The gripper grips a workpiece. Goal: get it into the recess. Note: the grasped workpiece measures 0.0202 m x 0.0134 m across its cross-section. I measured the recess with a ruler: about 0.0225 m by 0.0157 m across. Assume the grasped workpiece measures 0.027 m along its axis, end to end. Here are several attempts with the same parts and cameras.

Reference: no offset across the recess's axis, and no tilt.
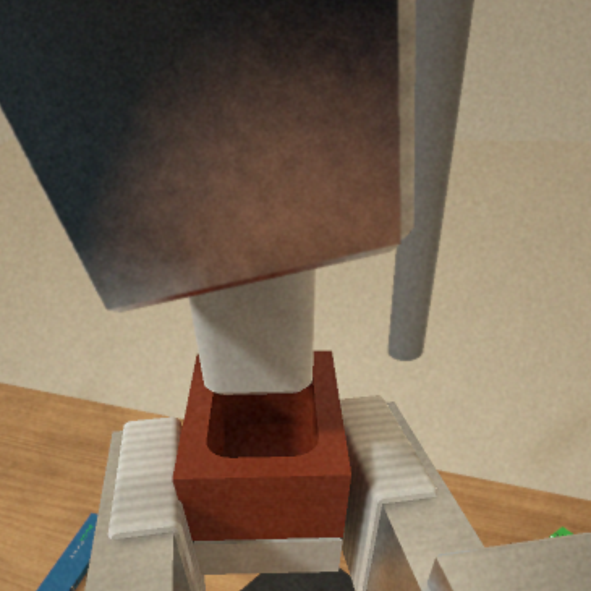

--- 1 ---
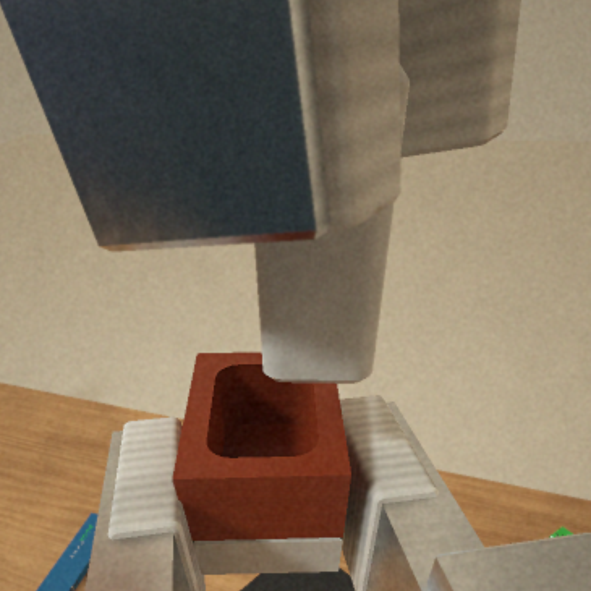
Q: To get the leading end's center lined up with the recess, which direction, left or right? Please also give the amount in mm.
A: left, 8 mm

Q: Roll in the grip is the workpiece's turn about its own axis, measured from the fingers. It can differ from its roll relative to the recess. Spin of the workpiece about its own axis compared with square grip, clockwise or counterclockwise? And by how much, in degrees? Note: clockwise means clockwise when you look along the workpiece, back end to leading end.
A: counterclockwise, 28°

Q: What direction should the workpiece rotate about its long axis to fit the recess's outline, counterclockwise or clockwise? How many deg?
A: counterclockwise, 5°

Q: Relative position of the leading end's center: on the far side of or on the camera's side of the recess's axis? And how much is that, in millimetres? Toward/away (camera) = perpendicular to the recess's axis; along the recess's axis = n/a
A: 0 mm

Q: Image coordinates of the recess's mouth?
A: [263, 405]

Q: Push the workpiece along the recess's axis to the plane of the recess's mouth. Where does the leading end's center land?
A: [316, 403]

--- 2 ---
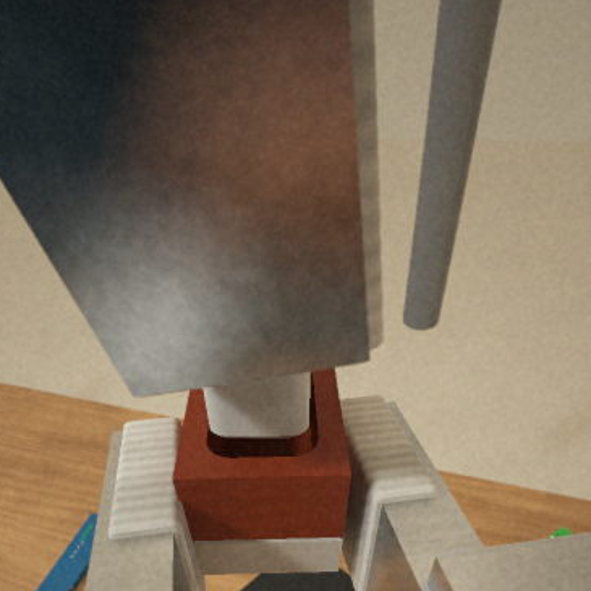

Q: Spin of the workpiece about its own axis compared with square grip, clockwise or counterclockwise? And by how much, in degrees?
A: 0°

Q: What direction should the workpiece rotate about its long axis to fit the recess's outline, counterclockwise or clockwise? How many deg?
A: counterclockwise, 2°

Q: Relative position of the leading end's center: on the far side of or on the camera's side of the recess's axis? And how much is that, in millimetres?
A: 0 mm

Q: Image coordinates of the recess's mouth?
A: [263, 405]

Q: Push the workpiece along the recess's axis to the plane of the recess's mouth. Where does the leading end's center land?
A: [263, 407]

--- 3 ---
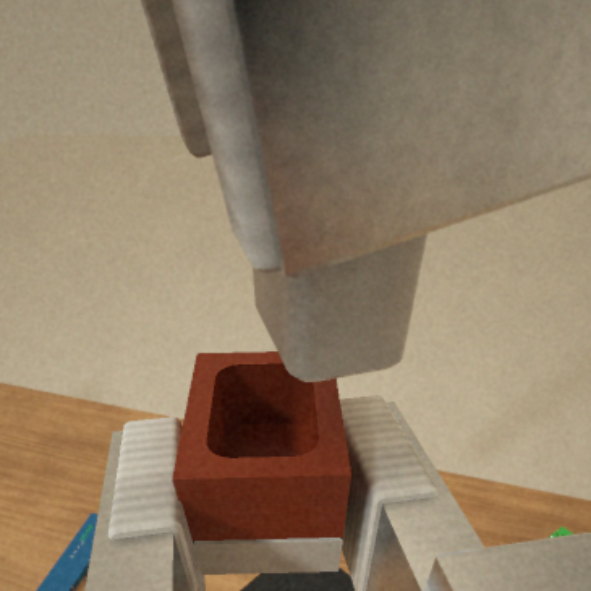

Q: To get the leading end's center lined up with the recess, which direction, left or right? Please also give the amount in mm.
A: left, 8 mm

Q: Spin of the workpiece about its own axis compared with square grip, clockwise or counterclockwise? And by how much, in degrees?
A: 0°

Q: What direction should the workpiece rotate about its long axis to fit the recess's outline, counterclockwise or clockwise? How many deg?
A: clockwise, 14°

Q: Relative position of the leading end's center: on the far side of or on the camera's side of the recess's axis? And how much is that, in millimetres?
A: camera's side, 4 mm

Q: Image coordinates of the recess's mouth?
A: [263, 405]

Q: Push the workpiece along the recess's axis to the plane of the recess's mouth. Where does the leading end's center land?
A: [319, 420]

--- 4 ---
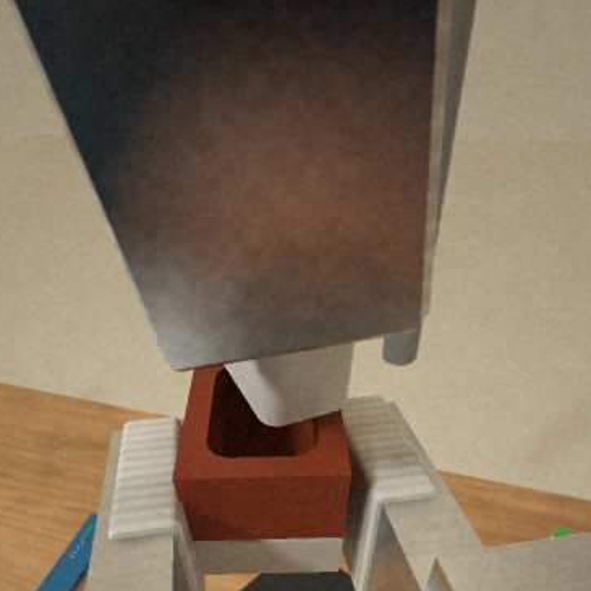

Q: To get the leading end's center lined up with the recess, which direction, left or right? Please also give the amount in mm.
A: left, 3 mm

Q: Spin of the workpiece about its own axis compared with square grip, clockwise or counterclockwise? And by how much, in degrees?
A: counterclockwise, 23°

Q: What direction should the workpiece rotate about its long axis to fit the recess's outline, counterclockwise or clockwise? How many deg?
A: clockwise, 23°

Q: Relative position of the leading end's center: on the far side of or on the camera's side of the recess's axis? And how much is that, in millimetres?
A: far side, 3 mm

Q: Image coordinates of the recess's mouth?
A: [263, 405]

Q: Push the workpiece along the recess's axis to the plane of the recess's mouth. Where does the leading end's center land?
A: [281, 392]

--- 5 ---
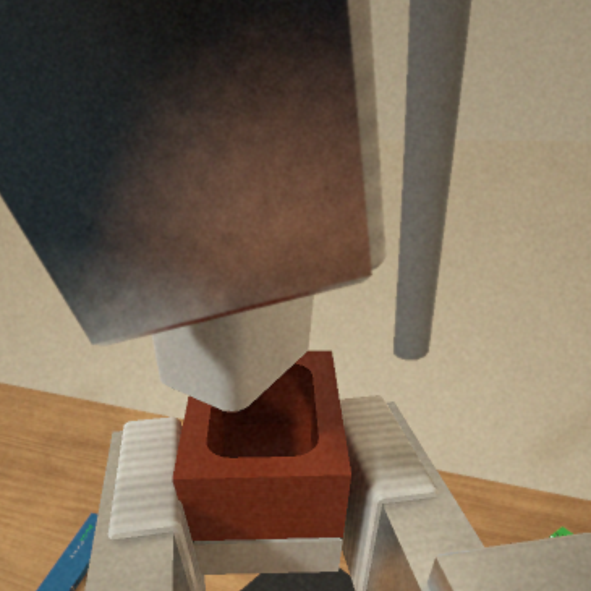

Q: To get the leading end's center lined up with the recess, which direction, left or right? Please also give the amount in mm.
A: right, 3 mm

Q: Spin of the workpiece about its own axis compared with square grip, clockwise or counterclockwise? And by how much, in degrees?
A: clockwise, 31°

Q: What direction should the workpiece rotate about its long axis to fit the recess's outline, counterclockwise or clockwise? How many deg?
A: counterclockwise, 31°

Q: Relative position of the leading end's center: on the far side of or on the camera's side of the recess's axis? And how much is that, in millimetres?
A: 0 mm

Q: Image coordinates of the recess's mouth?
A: [263, 405]

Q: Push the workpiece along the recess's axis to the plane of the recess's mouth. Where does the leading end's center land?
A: [242, 405]

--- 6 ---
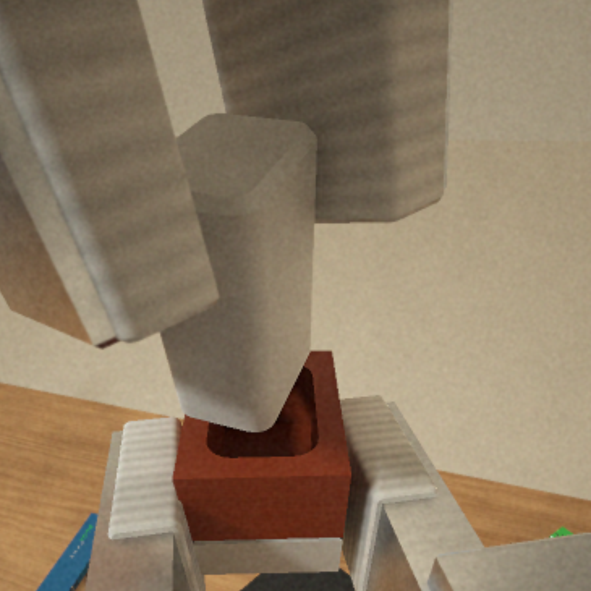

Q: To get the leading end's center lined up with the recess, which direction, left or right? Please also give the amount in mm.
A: right, 2 mm

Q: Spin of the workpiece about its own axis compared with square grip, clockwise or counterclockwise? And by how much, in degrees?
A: counterclockwise, 27°

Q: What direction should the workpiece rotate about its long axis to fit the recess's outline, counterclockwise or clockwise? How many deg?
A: counterclockwise, 21°

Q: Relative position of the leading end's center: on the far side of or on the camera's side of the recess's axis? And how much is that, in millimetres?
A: far side, 1 mm

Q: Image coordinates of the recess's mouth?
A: [263, 405]

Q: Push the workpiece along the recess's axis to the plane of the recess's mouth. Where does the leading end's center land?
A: [251, 404]

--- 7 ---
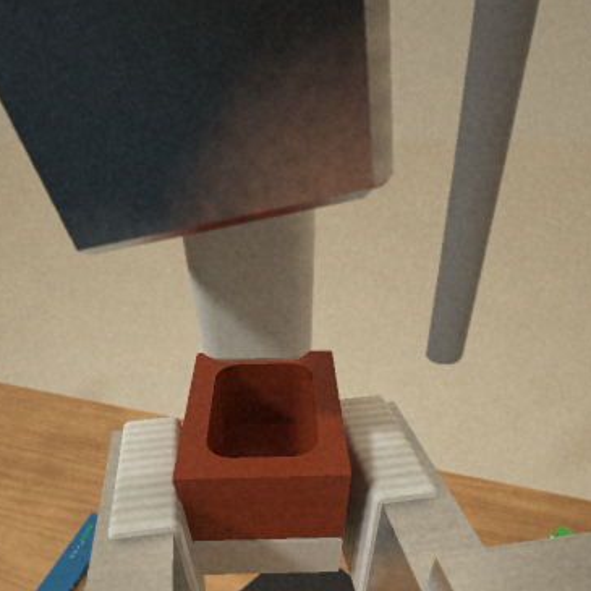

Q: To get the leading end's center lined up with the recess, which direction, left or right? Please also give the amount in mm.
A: 0 mm

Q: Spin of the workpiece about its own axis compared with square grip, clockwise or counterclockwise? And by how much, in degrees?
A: counterclockwise, 5°

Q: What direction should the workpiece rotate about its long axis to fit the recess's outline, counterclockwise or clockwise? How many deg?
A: 0°

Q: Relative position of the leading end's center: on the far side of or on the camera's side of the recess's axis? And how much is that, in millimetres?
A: far side, 2 mm

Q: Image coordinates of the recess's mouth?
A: [263, 405]

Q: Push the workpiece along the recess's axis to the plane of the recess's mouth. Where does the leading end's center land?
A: [263, 396]
